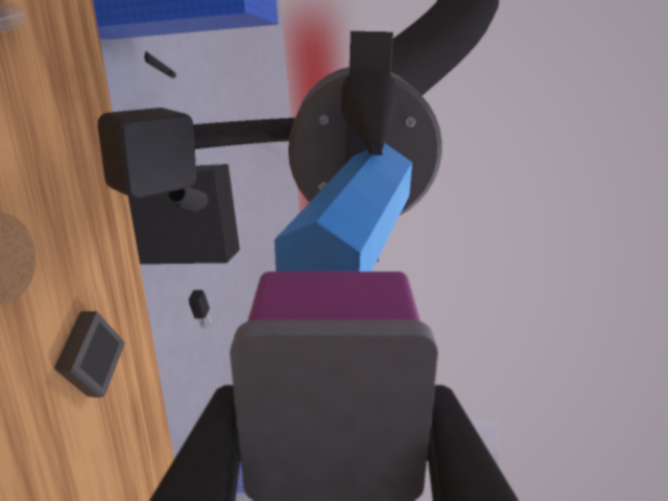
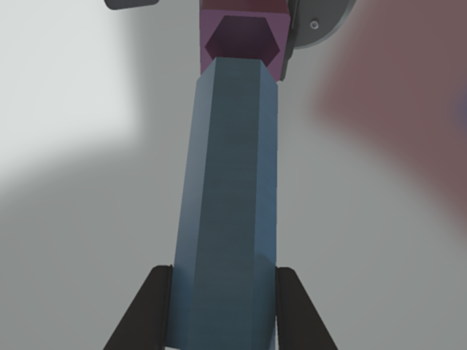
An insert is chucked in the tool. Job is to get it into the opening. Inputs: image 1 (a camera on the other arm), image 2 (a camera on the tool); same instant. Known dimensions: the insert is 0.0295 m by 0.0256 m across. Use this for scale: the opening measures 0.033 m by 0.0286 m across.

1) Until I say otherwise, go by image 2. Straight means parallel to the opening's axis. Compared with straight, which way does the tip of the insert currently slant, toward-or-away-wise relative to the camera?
Toward the camera

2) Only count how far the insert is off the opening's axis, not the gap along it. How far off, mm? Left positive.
2.3 mm

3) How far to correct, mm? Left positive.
-2.3 mm

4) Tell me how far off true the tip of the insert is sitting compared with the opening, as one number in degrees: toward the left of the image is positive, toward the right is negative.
-4°

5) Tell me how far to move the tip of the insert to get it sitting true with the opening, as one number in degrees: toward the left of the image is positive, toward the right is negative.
4°

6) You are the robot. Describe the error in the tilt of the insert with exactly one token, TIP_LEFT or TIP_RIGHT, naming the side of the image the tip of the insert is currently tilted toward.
TIP_RIGHT

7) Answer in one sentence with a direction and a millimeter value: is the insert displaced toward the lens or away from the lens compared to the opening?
It is displaced 5.3 mm toward the lens.

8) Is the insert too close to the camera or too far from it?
Too close

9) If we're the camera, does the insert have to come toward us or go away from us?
away from us
